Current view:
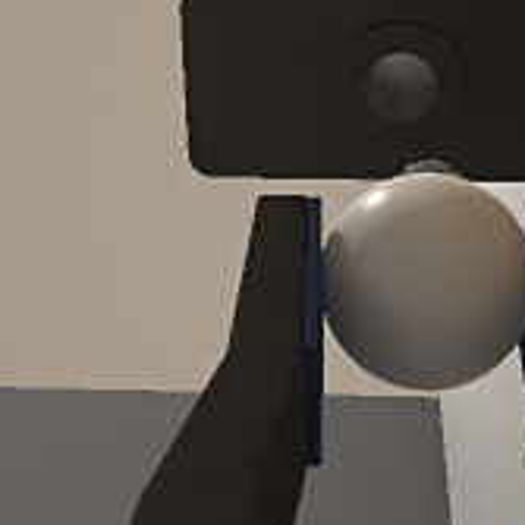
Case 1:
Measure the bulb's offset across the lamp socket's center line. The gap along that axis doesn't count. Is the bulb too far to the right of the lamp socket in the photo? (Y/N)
Y
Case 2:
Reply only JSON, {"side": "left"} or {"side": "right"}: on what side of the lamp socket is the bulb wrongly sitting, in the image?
{"side": "right"}
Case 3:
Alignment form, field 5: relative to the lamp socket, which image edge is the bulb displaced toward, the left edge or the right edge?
Right edge
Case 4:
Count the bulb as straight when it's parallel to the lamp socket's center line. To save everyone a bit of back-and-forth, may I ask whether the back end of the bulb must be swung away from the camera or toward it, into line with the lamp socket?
Away
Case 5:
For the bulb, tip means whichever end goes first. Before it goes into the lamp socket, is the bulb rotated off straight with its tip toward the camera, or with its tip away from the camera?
It's rotated with its tip away from the camera.
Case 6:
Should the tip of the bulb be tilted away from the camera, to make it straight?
No
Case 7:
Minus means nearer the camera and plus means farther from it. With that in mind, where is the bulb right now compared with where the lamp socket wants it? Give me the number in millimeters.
+1.7 mm
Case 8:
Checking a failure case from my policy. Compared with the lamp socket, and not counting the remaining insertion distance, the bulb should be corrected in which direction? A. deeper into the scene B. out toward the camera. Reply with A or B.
B
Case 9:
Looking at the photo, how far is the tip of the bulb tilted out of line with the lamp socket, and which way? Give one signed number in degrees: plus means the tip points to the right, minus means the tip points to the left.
3°
